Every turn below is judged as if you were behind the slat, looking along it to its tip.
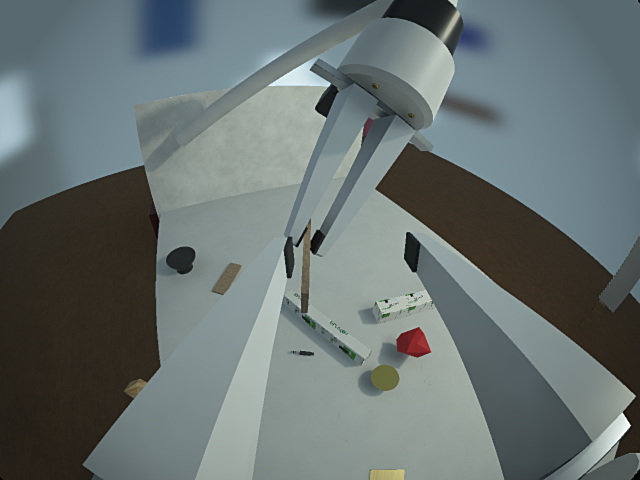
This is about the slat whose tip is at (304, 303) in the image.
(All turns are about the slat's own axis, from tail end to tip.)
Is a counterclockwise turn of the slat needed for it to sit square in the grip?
yes
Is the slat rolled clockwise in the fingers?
yes
